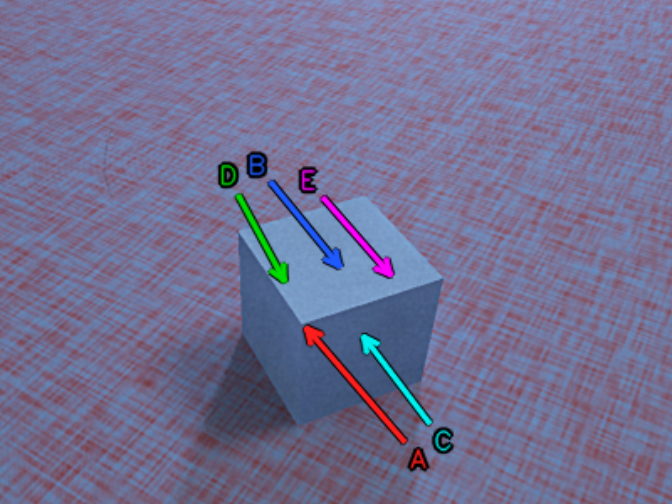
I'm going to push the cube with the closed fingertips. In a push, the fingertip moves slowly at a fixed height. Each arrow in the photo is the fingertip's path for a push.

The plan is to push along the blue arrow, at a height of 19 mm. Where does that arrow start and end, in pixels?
From (271, 182) to (339, 265)

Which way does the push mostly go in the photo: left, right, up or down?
down

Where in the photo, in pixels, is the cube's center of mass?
(332, 308)

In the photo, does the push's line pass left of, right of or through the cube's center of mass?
Right of it

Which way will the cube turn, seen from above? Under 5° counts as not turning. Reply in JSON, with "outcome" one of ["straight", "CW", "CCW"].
{"outcome": "CW"}
